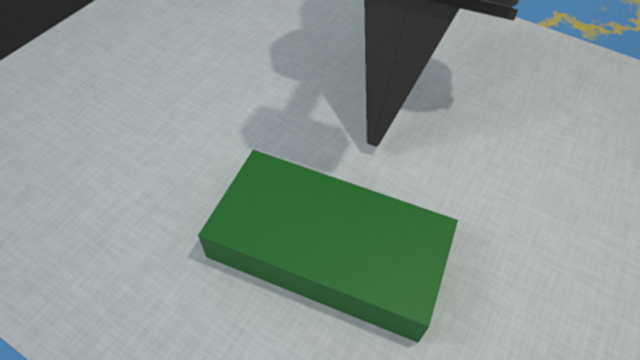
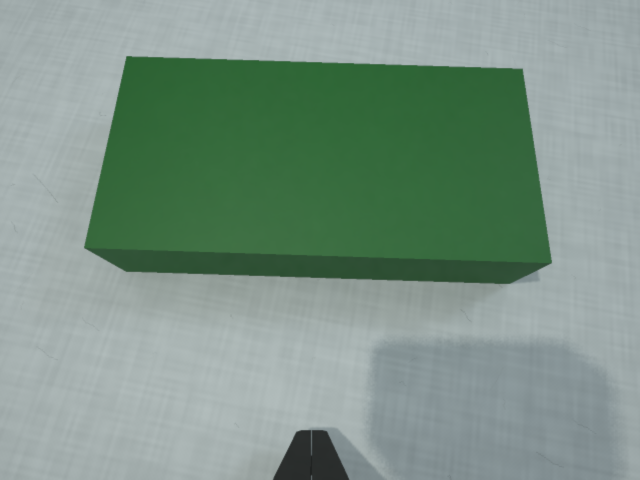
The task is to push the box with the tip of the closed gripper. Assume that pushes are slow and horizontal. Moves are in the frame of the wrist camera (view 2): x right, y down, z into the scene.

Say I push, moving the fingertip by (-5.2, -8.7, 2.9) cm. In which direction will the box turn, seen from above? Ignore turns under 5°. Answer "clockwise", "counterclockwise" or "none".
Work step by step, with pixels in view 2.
The push goes from (311, 438) to (162, 145).
In view 2, it goes mostly up.
The center of mass is at (320, 171). Projected to the push's height, it's at (320, 177).
The push's line passes left of the center of mass.
Pushing up, left of the center of mass, turns it clockwise.
Answer: clockwise

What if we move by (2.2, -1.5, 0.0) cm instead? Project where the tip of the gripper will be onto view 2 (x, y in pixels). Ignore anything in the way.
(392, 383)
